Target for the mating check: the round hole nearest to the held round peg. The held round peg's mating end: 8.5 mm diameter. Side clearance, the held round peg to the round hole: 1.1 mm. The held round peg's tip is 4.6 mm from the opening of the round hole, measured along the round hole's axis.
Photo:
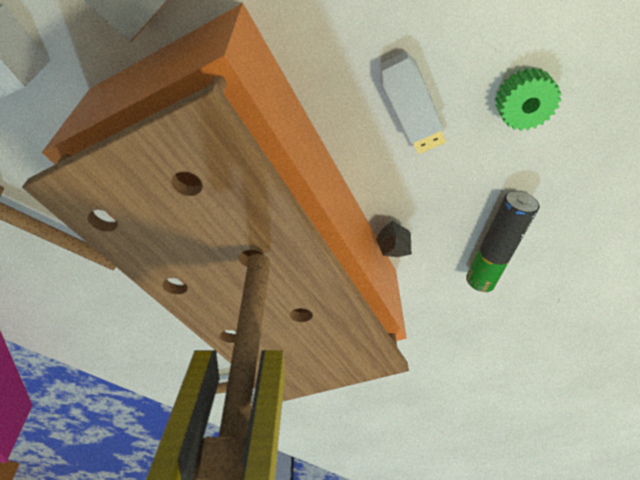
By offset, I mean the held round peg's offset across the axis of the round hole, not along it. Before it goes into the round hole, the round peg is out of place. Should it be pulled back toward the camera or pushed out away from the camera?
Pushed out
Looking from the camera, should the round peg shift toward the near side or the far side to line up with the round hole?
Far side
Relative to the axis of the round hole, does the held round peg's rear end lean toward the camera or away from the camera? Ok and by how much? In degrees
Away, 6°
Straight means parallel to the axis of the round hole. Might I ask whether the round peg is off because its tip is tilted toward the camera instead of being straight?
Yes
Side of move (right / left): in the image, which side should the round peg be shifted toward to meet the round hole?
Left
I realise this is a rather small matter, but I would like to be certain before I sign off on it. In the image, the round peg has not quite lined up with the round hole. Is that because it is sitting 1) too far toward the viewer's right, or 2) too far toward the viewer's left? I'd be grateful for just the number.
1
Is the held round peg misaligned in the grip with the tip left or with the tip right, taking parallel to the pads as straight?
Right
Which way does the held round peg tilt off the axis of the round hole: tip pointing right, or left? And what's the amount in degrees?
Right, 1°
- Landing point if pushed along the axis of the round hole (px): (260, 252)
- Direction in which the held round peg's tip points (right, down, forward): [0.04, -0.76, 0.64]
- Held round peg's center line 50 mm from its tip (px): (240, 386)
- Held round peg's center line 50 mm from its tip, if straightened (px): (244, 379)
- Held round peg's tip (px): (259, 260)
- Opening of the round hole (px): (252, 258)
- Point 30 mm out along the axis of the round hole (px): (243, 321)
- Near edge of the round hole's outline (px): (253, 249)
